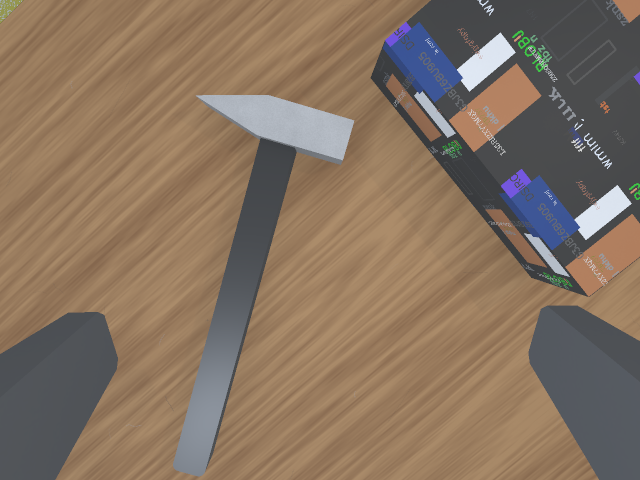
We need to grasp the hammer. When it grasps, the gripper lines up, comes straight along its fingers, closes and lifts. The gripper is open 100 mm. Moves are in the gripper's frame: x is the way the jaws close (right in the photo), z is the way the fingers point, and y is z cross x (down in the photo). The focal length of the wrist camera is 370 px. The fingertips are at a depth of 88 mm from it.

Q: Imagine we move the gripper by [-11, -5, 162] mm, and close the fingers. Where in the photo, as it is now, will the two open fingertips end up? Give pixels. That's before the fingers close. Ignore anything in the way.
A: [222, 159] and [382, 157]

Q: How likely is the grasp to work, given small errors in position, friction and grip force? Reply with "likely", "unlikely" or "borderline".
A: borderline
